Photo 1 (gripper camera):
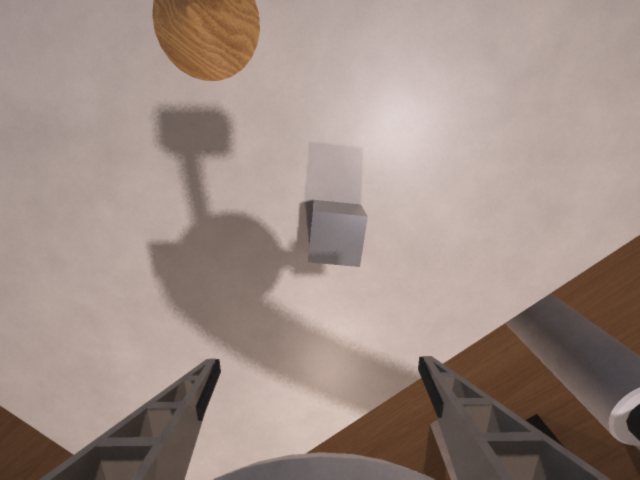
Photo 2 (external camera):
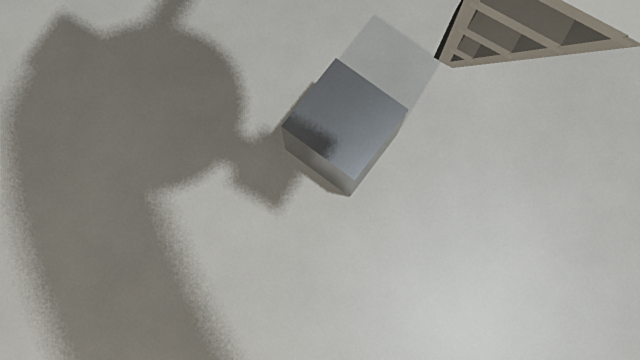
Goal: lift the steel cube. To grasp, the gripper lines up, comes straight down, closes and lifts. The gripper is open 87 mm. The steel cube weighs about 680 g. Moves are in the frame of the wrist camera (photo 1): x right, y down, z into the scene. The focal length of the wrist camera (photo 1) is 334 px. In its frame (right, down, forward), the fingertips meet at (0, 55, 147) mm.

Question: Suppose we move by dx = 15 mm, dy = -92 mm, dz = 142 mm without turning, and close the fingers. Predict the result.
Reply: It slips out as the fingers close.

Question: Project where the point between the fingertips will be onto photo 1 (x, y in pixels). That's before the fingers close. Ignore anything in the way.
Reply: (337, 196)

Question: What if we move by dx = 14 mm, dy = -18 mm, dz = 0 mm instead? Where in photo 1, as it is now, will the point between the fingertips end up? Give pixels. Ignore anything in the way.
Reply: (352, 322)

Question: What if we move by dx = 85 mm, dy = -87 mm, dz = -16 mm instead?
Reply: (536, 157)

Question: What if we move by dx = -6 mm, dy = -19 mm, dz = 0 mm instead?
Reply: (305, 320)

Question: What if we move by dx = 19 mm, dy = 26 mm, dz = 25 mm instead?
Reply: (355, 395)

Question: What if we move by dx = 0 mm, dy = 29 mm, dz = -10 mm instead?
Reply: (319, 444)

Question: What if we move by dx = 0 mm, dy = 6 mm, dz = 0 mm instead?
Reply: (319, 377)

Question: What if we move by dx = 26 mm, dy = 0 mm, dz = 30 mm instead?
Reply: (368, 342)

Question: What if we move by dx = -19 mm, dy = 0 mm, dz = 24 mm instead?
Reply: (282, 346)
